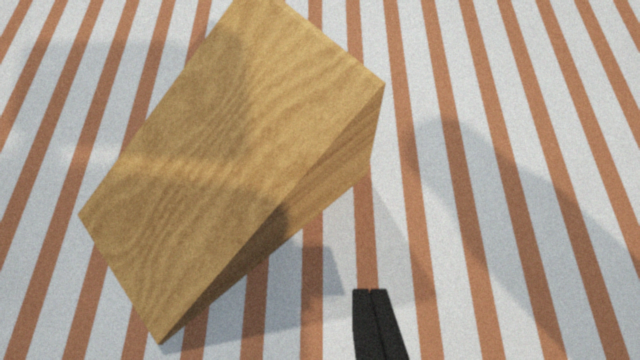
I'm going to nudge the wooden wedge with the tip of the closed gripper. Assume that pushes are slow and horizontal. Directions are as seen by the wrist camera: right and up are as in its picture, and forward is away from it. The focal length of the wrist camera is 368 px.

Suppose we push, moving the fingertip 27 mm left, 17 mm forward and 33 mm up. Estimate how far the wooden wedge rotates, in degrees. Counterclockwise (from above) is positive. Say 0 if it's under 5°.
0
